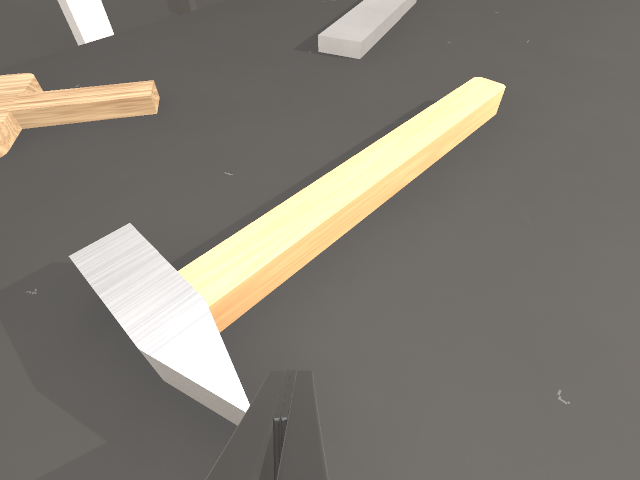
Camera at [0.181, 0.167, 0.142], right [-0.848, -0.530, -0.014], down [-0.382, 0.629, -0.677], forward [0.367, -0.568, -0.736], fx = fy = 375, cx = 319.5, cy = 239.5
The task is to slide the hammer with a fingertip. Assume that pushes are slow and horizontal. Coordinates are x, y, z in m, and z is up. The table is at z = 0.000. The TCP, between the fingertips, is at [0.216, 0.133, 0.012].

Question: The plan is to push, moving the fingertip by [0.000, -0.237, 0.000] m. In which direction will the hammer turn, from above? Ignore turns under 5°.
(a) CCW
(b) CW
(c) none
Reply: c

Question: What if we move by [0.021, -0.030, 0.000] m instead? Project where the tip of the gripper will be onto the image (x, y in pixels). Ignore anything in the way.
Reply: [290, 302]
